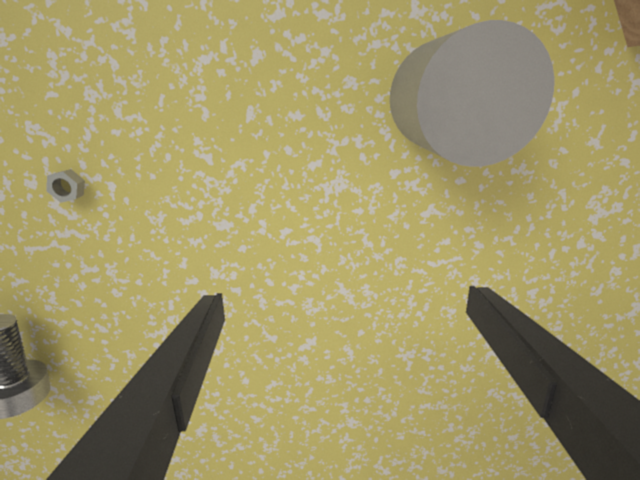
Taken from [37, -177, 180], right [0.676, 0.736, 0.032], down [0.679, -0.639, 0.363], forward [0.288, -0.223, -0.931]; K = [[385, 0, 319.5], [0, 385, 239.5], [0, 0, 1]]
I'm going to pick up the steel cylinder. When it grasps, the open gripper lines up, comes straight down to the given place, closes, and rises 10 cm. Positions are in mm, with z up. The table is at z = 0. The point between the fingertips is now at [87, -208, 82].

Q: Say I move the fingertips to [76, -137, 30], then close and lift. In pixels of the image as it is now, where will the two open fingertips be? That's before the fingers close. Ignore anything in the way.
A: [363, 95] and [554, 92]

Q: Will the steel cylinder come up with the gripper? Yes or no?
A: Yes

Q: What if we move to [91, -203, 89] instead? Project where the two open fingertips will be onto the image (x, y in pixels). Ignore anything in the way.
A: [242, 315] and [500, 308]

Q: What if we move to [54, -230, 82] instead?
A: [81, 276] and [337, 269]

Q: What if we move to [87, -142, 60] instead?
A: [387, 136] and [614, 132]

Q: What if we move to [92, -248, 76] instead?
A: [155, 376] and [369, 369]
